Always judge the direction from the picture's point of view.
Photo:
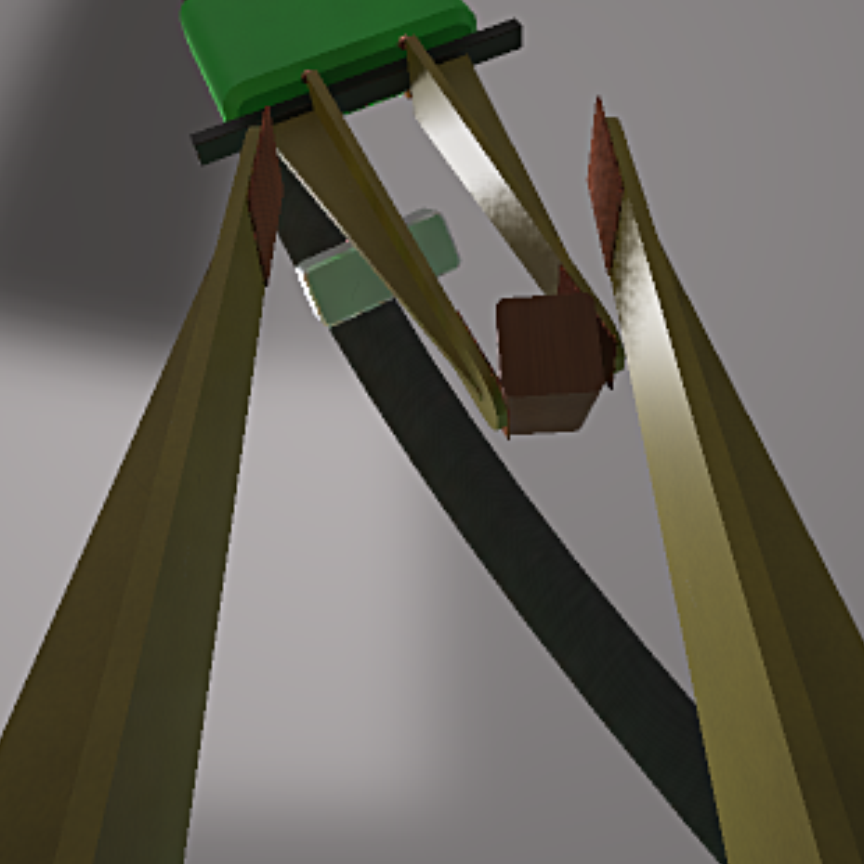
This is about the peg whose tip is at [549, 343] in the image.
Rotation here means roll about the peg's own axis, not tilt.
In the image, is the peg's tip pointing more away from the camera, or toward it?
Toward
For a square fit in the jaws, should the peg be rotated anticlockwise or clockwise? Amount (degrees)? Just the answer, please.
22° anticlockwise
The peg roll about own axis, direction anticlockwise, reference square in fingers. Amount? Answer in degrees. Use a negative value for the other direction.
-22
